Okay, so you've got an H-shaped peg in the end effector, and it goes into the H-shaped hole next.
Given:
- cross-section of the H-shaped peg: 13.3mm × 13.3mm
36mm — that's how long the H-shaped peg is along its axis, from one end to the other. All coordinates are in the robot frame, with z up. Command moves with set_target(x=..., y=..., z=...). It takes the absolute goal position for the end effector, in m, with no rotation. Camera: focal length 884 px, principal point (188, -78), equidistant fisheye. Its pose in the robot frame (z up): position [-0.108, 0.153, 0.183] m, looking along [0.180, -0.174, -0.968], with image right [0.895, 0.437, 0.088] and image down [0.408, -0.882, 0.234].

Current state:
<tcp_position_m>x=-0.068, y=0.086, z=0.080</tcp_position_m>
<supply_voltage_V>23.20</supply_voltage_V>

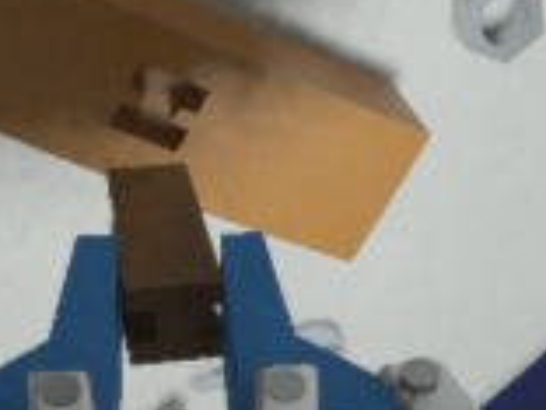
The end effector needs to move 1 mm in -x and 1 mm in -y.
set_target(x=-0.069, y=0.085, z=0.080)
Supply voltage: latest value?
23.20 V
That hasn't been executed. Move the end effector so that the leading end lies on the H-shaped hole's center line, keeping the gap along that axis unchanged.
set_target(x=-0.066, y=0.091, z=0.080)
